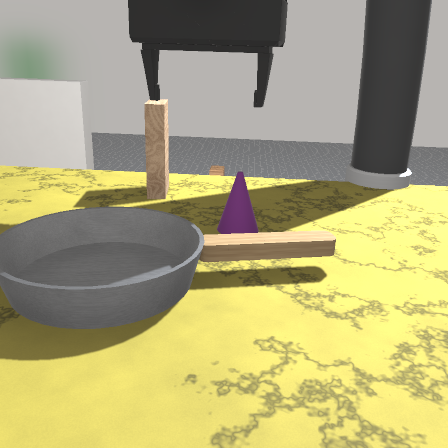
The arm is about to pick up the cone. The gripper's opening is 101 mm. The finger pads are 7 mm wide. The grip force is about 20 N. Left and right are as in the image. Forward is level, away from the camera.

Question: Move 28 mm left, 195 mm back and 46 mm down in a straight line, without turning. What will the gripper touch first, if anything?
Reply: Nothing
